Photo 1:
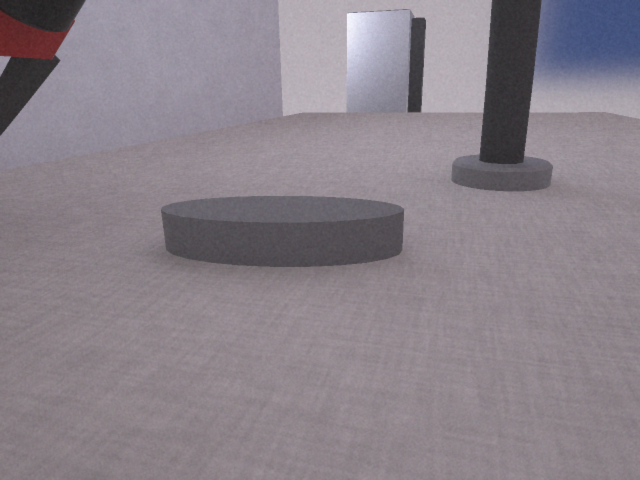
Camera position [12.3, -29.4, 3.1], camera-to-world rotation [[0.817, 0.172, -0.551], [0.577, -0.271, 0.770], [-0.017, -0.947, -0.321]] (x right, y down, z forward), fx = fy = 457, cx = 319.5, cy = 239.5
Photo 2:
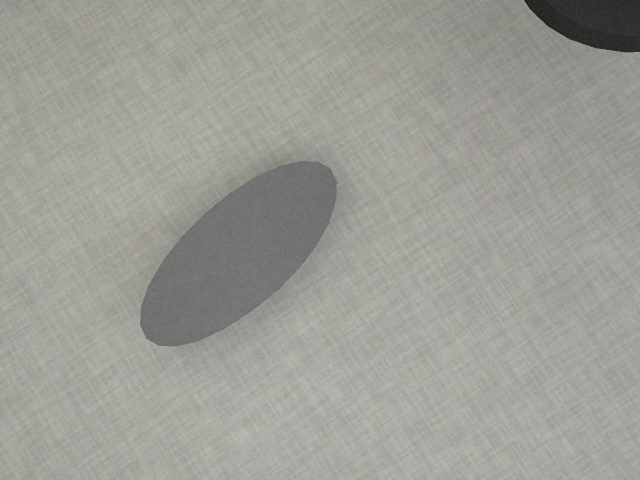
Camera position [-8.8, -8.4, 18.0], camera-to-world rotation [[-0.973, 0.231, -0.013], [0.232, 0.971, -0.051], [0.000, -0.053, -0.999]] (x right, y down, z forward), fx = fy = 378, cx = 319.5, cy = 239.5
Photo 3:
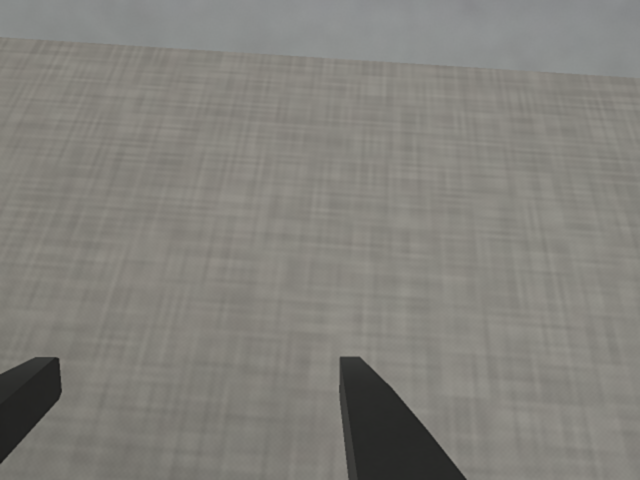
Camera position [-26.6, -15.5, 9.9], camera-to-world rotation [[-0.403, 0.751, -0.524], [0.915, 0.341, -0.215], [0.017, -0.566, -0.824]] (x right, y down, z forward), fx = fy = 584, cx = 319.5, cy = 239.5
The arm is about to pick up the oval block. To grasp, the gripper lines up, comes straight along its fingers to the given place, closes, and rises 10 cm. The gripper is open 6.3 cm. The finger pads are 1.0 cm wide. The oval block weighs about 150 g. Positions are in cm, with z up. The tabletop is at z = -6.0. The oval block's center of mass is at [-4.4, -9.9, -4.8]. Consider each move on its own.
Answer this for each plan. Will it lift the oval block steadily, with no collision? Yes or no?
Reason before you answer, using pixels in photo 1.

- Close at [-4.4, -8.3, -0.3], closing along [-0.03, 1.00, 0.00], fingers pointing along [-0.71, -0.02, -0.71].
Open fingertips: [261, 155] and [325, 142]
Their height above the table: 5.7 cm
Way in: clear.
Between the pads: nothing. They close 4.0 cm to the side of it.
Answer: No

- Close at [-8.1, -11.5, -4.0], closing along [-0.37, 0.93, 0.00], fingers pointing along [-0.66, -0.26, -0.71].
Open fingertips: [189, 229] and [236, 201]
Their height above the table: 2.0 cm
Way in: clear.
The fingers overlap it by 1.2 cm from their tips.
Width at the pads: 5.4 cm
Once gripped, the pads press on it about 15° from head-on.
Weight: about 150 g
Center of mass: [281, 228]
The pads can hold that.
Answer: Yes

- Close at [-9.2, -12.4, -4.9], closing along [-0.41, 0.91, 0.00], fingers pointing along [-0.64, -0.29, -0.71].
Open fingertips: [167, 245] and [214, 214]
Their height above the table: 1.1 cm
Way in: clear.
The fingers overlap it by 2.5 cm from their tips.
Width at the pads: 5.3 cm
Once gripped, the pads press on it about 15° from head-on.
Weight: about 150 g
Center of mass: [281, 228]
The pads can hold that.
Answer: Yes
